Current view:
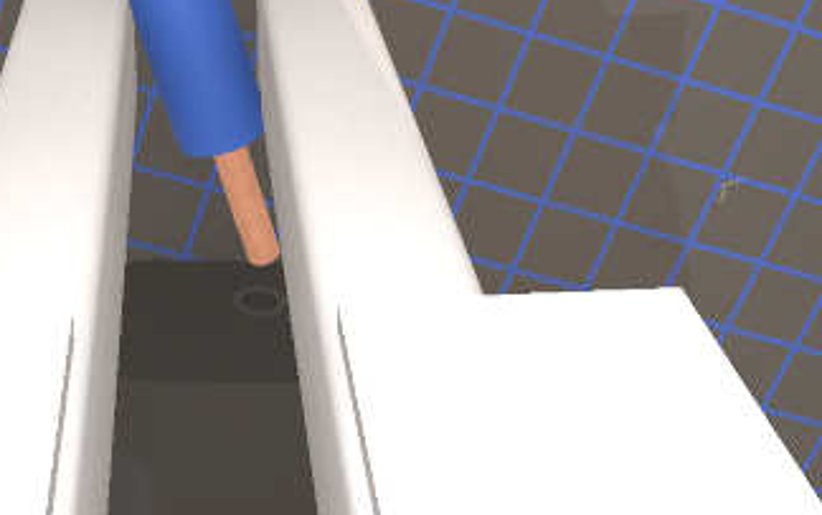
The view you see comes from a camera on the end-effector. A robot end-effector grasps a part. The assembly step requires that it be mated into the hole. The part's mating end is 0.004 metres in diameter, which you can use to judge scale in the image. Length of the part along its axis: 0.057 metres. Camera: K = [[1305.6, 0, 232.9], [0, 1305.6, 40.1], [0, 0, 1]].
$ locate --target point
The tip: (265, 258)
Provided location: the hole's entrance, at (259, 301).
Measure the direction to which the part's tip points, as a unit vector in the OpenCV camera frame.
[0.28, 0.88, 0.39]
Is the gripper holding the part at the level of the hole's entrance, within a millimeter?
No
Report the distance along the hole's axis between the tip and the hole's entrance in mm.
5.2 mm
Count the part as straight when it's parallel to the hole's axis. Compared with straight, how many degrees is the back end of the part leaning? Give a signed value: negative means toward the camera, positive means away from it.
-4.6°
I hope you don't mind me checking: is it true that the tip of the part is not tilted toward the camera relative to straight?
Yes
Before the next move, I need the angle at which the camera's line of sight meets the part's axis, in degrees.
57.6
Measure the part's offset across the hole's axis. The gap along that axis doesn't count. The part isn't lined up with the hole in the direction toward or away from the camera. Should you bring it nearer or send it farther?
Nearer
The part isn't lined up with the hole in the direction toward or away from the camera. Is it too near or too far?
Too far
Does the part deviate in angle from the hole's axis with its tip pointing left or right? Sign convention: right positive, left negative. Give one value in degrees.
+18.4
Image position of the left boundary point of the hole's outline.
(242, 300)
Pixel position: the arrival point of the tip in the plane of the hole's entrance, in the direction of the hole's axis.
(263, 296)
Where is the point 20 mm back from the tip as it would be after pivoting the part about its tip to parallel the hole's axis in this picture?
(274, 105)
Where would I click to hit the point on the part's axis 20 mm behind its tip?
(218, 116)
